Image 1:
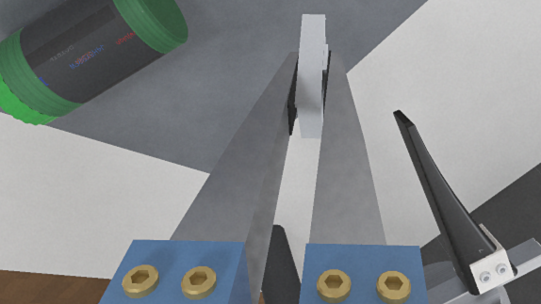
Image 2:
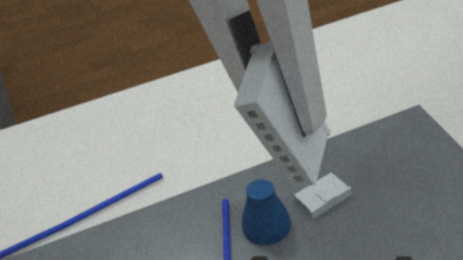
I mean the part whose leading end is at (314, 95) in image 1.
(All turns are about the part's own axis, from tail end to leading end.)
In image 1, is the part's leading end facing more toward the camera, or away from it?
away
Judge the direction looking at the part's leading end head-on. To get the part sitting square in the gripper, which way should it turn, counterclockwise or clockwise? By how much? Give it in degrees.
0°
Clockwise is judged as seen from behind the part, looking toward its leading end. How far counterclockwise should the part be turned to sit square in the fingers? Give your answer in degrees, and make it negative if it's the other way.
0
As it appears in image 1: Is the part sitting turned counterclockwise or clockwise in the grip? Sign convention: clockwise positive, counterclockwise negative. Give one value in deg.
0
